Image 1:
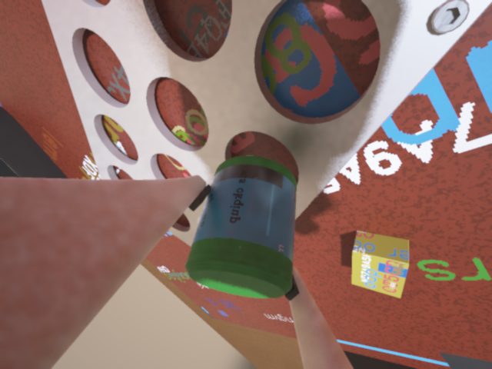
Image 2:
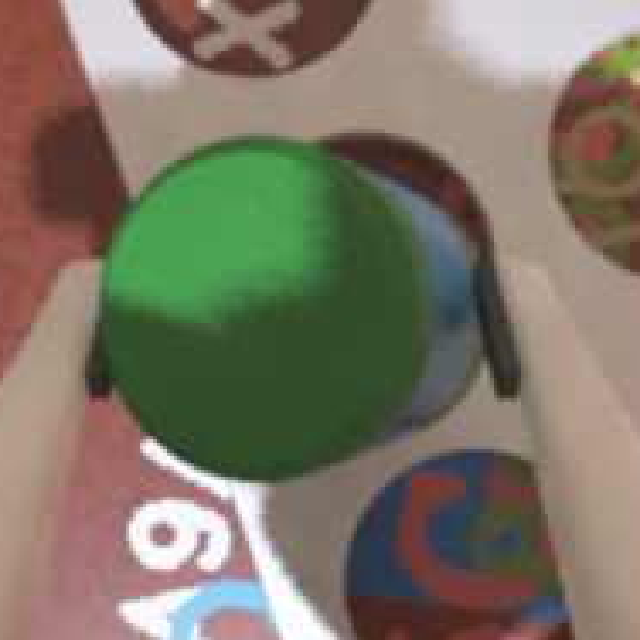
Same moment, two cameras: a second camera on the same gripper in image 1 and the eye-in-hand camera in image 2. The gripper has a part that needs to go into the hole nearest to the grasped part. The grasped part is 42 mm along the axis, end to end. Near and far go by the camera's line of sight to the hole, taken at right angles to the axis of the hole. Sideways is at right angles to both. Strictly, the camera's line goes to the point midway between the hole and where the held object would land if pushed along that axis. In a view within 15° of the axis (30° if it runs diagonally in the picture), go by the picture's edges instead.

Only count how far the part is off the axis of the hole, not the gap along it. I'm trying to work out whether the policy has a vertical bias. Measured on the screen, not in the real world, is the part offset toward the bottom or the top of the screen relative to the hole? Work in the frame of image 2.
Bottom
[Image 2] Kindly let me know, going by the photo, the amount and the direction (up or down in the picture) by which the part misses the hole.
Down, 8.6 mm
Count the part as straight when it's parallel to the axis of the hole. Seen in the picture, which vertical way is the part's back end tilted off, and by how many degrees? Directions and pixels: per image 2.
Down, 1.6°
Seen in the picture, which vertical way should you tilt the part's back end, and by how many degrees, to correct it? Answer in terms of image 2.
Up, 1.6°
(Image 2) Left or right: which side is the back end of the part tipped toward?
Left
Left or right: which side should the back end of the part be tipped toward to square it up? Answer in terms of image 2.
Right
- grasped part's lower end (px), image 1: (255, 180)
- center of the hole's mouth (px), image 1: (259, 168)
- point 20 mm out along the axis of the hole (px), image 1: (239, 194)
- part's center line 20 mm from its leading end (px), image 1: (247, 223)
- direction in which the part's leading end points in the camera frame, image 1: [0.17, -0.80, 0.58]
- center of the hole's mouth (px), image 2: (363, 262)
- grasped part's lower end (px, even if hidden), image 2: (369, 315)
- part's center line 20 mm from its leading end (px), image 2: (318, 312)
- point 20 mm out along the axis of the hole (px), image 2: (372, 247)
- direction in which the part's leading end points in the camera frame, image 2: [0.36, 0.01, 0.93]
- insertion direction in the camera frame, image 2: [0.00, 0.04, 1.00]
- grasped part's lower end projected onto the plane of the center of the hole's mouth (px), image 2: (362, 320)
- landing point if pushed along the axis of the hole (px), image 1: (270, 160)
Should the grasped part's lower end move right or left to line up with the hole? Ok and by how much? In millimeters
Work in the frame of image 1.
left, 1.9 mm
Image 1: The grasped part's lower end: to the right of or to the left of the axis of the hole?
right
